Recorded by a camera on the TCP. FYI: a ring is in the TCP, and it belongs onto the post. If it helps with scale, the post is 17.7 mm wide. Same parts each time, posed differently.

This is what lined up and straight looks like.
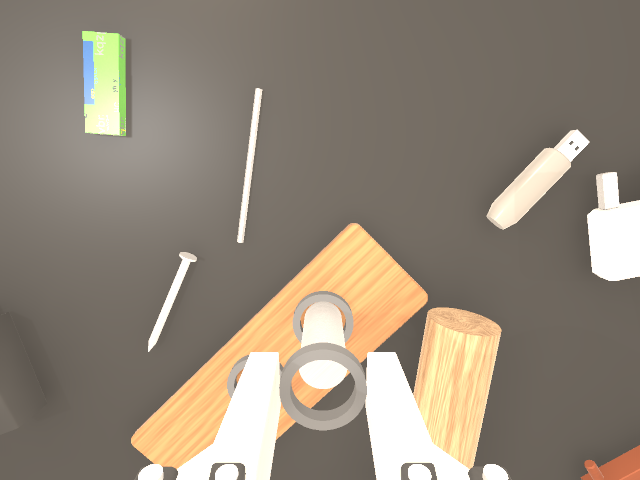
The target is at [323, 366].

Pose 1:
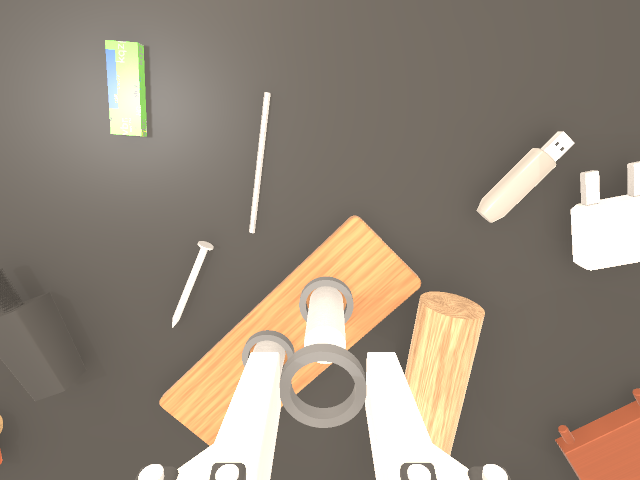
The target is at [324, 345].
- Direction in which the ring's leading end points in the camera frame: [0.02, -0.24, 0.97]
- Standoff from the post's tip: 31.0 mm

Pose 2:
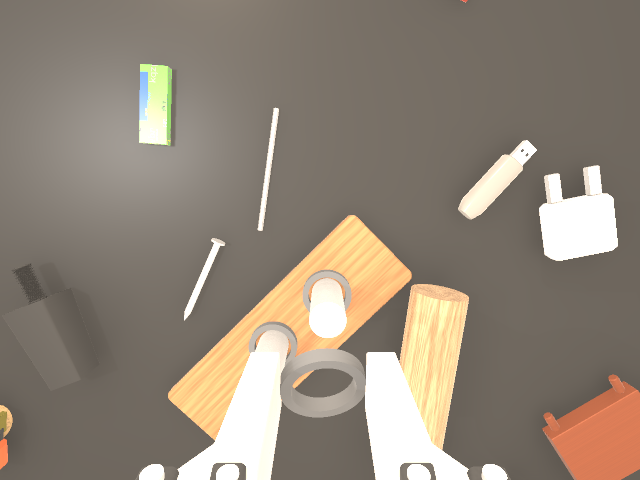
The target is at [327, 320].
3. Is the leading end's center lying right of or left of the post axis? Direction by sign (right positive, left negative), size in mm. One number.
-2.5
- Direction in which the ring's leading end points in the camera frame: [-0.09, -0.51, 0.86]
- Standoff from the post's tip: 50.9 mm

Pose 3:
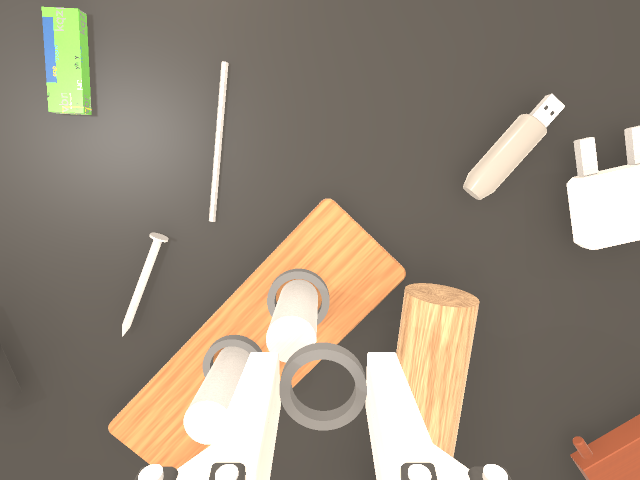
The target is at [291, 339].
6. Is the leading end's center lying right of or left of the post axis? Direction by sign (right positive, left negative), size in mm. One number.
12.2
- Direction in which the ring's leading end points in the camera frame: [0.02, -0.15, 0.99]
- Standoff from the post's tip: 7.5 mm

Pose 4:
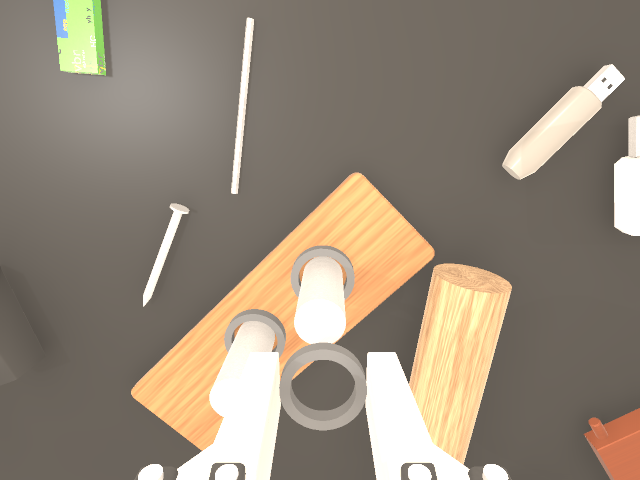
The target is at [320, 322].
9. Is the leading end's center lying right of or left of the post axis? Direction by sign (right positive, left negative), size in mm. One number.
1.9
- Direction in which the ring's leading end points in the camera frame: [0.00, -0.16, 0.99]
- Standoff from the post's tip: 7.0 mm
